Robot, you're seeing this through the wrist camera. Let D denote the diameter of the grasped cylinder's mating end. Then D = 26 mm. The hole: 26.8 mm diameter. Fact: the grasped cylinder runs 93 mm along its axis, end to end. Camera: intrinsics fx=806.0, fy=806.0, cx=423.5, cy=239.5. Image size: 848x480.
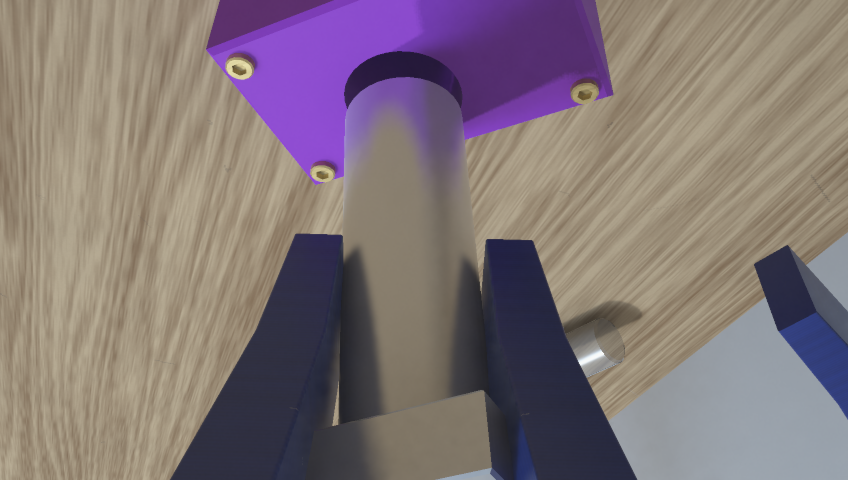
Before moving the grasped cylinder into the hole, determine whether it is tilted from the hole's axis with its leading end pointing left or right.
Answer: left
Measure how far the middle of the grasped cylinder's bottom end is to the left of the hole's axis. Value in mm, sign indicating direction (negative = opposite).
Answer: -0.3
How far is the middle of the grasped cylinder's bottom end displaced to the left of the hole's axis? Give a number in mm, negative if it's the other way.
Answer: -0.3
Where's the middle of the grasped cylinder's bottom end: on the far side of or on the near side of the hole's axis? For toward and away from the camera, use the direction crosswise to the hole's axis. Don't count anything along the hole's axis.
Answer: far side
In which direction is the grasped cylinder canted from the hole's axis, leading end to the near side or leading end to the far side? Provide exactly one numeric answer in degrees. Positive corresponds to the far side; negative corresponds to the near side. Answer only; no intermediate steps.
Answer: 0
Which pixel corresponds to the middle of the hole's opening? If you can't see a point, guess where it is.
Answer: (403, 98)
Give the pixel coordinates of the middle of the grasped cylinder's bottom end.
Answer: (403, 116)
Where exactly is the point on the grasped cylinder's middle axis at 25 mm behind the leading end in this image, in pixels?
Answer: (407, 200)
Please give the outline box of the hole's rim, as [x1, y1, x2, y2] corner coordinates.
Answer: [344, 51, 462, 140]
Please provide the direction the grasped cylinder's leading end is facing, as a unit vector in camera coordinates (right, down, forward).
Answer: [-0.04, -0.79, 0.62]
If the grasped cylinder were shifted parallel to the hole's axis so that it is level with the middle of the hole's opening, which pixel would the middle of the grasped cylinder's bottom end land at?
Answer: (404, 102)
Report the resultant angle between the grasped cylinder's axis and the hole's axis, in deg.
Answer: 3
